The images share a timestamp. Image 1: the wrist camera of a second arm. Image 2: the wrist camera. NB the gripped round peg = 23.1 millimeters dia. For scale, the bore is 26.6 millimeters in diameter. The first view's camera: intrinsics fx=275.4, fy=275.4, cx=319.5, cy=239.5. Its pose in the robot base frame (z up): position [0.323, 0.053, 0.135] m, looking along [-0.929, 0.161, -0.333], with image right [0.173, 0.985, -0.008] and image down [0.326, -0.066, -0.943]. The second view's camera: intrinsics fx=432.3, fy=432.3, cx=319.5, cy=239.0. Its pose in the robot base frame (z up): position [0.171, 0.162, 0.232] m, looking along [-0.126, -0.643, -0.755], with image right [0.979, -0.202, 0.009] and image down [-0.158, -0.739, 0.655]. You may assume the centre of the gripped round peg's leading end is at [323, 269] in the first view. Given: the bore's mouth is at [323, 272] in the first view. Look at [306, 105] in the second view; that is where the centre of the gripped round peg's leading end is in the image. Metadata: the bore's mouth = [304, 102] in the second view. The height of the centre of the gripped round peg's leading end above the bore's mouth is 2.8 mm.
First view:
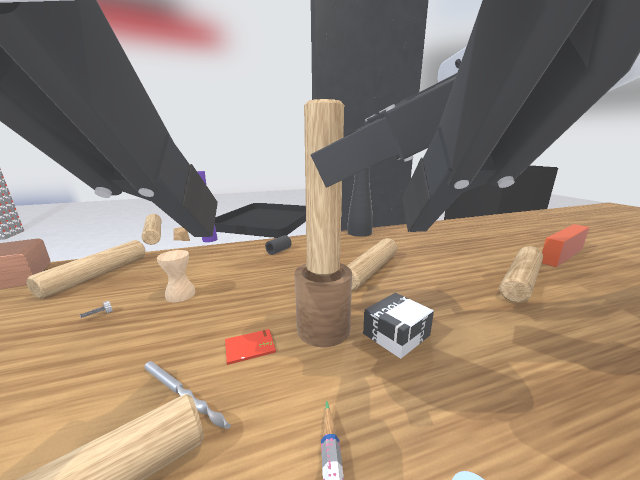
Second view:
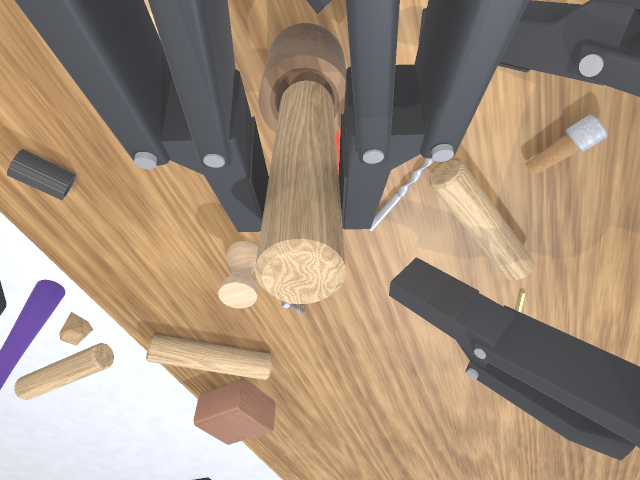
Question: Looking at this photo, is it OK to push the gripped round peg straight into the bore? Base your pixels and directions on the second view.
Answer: Yes. It's lined up and straight, so push it straight in.
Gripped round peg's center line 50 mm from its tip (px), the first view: [323, 198]
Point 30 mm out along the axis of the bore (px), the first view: [323, 231]
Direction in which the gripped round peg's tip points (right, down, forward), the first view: [0.00, 0.94, 0.33]
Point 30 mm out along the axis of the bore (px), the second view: [303, 134]
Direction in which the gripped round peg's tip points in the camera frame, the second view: [-0.01, -0.65, 0.76]
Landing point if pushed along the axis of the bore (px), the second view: [306, 102]
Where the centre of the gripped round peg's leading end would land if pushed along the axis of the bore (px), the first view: [323, 272]
